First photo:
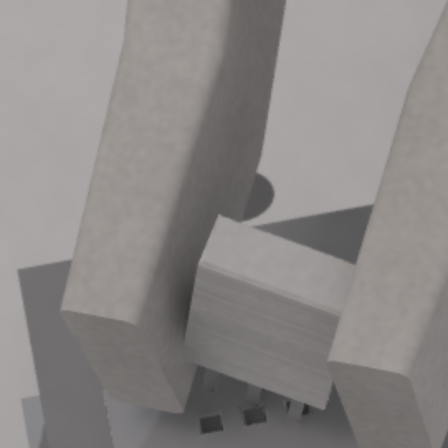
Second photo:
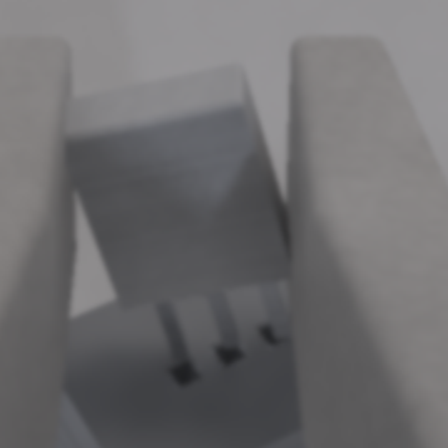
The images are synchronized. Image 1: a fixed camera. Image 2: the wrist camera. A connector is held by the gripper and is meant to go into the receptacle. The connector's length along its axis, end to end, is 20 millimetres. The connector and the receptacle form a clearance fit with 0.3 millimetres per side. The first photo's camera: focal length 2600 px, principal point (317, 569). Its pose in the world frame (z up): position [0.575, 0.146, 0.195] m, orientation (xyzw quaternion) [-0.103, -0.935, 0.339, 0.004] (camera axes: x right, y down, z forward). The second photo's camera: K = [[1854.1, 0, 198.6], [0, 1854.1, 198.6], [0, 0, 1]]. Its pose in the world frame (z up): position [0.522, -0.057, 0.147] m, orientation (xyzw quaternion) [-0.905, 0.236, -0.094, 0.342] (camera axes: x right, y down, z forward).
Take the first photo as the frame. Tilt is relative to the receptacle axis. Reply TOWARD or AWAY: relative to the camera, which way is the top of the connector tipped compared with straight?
TOWARD

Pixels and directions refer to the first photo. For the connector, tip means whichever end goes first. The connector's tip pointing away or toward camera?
away

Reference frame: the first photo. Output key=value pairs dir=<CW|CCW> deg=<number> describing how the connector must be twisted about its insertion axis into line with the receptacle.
dir=CCW deg=29.1

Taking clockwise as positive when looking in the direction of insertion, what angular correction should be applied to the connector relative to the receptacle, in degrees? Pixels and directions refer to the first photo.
-29.1°
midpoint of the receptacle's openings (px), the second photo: (229, 351)
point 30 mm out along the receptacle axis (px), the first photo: (219, 119)
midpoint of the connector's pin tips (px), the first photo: (252, 400)
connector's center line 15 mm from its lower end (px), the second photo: (173, 168)
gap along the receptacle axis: 1 mm
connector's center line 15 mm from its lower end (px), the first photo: (275, 303)
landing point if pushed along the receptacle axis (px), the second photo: (231, 354)
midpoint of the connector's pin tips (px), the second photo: (232, 342)

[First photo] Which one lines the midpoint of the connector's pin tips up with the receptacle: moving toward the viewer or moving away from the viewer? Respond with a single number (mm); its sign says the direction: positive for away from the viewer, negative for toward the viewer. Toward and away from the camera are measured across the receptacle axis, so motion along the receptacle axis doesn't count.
0
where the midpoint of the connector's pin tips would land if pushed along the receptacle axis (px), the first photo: (254, 411)
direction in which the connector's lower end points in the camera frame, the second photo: [0.26, 0.77, 0.59]
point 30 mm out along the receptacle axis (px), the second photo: (241, 26)

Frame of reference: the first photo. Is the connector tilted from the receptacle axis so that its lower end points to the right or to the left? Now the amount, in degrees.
left, 9.6°

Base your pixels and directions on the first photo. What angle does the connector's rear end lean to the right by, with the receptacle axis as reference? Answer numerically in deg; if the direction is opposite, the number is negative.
9.6
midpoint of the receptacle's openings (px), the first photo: (254, 414)
